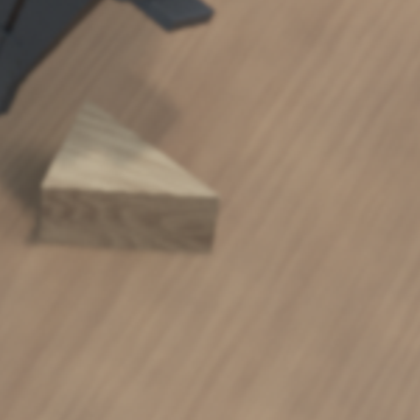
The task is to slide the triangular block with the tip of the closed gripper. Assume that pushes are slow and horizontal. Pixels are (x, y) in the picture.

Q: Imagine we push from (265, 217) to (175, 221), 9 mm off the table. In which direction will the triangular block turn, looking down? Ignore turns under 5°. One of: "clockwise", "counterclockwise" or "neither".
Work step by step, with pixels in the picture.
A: In the picture, it goes mostly left.
The center of mass is at (114, 189). Projected to the push's height, it's at (113, 203).
The push's line passes below the center of mass.
Pushing left, below the center of mass, turns it clockwise.
Answer: clockwise
